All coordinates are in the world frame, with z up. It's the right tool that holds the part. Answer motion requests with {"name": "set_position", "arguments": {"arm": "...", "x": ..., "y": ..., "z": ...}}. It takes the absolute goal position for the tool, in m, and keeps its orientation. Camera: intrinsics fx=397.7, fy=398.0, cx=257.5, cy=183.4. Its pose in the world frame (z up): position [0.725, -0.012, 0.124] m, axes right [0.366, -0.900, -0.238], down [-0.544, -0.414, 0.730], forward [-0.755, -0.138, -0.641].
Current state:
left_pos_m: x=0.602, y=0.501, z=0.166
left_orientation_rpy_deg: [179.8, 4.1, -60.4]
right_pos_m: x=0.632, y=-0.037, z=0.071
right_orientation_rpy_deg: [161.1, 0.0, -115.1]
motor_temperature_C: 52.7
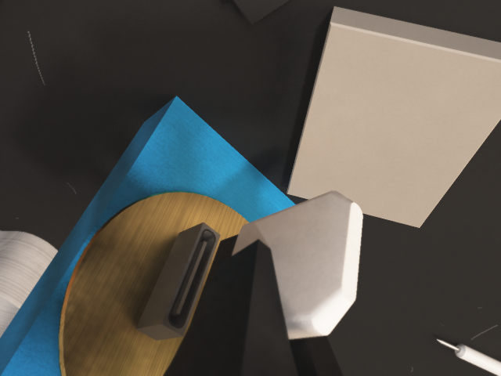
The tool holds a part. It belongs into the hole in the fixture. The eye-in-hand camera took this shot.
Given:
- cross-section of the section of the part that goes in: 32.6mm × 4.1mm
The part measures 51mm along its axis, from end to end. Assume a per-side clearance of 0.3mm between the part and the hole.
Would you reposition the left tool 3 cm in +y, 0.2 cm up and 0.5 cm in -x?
{"name": "set_position", "arguments": {"arm": "left", "x": 0.597, "y": 0.531, "z": 0.168}}
